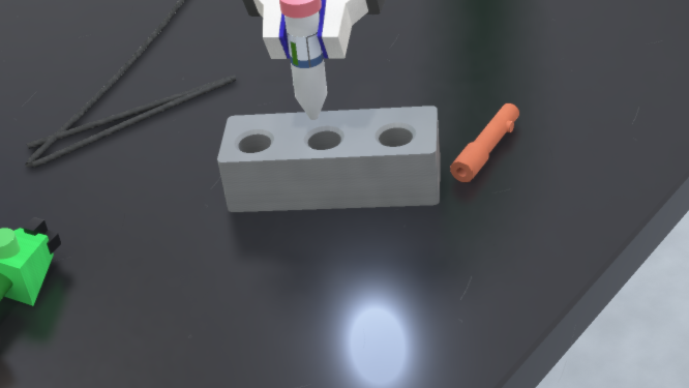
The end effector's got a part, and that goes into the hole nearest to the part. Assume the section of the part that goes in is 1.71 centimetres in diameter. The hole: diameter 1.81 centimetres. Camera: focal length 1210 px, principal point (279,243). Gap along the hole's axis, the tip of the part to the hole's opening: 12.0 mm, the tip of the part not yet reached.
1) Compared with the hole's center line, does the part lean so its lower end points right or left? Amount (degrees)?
left, 1°
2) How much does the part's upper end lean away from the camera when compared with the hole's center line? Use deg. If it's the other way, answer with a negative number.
-1
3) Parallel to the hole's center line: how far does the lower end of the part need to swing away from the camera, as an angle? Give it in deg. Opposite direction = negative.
-1
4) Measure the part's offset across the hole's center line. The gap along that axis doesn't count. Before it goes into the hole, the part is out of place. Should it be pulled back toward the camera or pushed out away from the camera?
Pulled back
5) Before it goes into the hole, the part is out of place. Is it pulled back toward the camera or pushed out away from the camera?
Pushed out
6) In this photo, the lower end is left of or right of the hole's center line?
left
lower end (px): (313,117)
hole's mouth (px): (324,137)
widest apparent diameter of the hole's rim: 34 px
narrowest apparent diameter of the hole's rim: 19 px
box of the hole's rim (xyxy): [307, 128, 340, 147]
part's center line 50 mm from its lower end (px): (304,37)
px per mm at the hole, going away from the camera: 1.1
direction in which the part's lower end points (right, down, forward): [0.11, 0.75, 0.66]
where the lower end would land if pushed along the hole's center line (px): (316,136)
